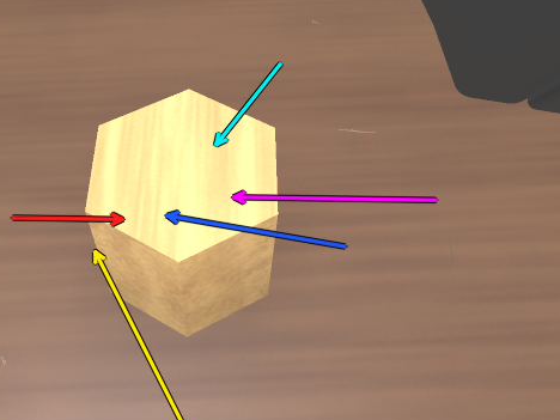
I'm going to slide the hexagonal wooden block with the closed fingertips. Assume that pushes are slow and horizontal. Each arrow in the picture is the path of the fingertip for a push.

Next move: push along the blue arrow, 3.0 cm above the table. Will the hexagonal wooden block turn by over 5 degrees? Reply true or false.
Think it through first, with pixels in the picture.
The push goes from (344, 246) to (167, 215).
In the picture, it goes mostly left.
The center of mass is at (188, 215). Projected to the push's height, it's at (186, 194).
The push's line passes below the center of mass.
Pushing left, below the center of mass, turns it clockwise.
Answer: true
